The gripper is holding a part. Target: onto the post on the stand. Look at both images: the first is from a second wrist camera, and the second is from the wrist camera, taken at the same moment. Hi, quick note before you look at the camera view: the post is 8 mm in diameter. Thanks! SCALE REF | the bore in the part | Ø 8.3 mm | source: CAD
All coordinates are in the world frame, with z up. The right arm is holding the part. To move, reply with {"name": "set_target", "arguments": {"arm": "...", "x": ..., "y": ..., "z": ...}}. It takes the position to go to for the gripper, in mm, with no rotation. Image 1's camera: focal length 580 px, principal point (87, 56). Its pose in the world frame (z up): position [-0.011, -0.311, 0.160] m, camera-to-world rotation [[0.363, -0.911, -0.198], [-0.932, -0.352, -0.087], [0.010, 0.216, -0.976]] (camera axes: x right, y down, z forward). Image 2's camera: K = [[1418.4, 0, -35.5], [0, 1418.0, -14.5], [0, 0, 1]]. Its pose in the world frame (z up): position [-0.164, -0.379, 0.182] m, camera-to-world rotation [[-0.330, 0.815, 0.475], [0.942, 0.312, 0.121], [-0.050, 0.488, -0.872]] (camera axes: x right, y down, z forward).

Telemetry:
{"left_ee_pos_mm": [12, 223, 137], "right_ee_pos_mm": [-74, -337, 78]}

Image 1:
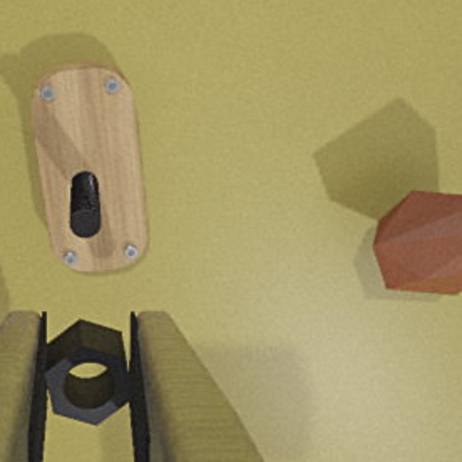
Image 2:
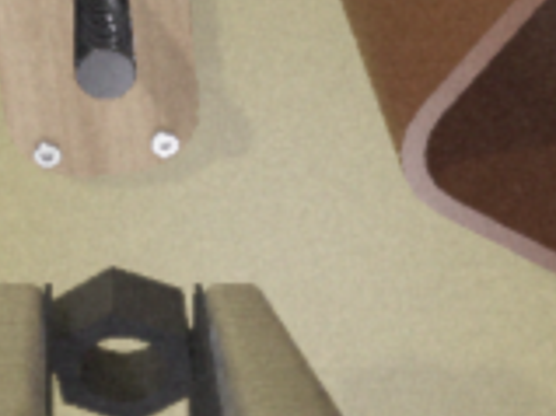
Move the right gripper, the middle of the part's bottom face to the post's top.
{"name": "set_target", "arguments": {"arm": "right", "x": -74, "y": -337, "z": 34}}
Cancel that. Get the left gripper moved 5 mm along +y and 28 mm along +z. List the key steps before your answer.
Now at [12, 223, 137]
Move by [0, 5, 28]
x: 12 + 0 = 12
y: 223 + 5 = 228
z: 137 + 28 = 165
Answer: {"name": "set_target", "arguments": {"arm": "left", "x": 12, "y": 228, "z": 165}}
